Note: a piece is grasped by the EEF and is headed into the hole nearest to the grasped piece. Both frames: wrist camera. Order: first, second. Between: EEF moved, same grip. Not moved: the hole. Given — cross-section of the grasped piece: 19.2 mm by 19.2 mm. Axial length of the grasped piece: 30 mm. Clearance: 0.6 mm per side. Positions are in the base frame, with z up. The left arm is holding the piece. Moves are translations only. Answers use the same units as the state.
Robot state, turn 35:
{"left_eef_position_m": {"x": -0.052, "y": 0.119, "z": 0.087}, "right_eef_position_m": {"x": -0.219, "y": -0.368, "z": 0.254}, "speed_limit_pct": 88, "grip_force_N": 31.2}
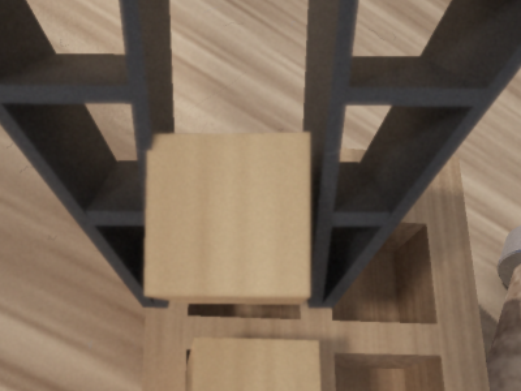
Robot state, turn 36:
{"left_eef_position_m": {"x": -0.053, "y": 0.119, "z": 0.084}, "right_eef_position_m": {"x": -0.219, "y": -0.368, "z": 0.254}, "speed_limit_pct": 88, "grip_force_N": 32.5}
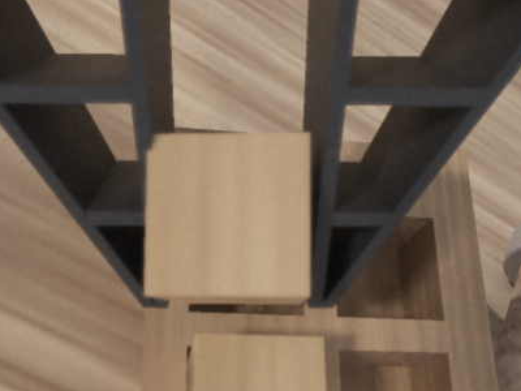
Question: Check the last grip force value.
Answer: 32.5 N

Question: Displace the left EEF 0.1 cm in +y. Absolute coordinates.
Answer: {"x": -0.053, "y": 0.120, "z": 0.084}
